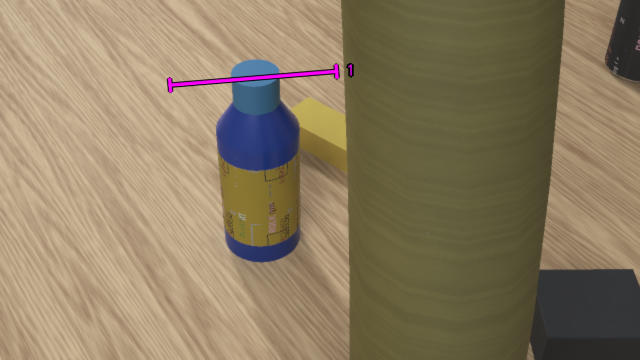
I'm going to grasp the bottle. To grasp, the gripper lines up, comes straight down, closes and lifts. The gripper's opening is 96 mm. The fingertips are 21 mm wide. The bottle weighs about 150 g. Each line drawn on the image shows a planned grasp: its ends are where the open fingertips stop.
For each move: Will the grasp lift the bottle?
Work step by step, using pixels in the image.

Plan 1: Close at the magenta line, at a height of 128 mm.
Open fingertips: (170, 85) and (336, 71)
Way in: clear.
The fingers overlap it by 3 mm from their tips.
Width at the pads: 27 mm
Once gripped, the pads press on it head-on.
Weight: about 150 g
Center of mass: (259, 172), 1 mm horizontally from the middle of where it's gripped
The pads can hold that.
Answer: Yes
